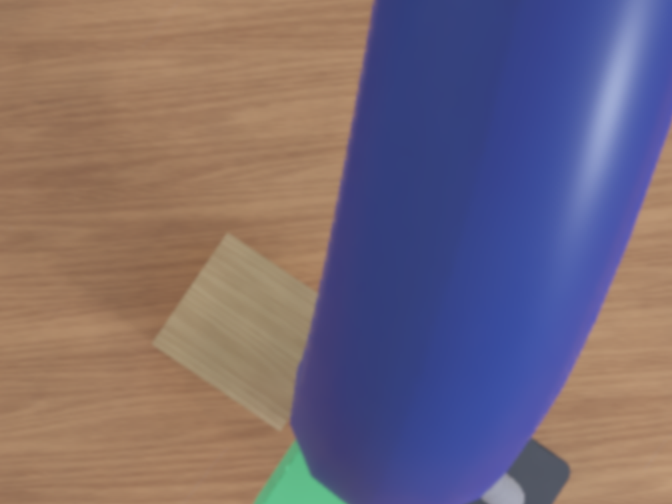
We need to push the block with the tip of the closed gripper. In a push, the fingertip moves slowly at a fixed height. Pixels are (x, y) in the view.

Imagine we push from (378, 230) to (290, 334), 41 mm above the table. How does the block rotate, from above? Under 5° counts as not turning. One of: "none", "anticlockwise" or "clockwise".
clockwise
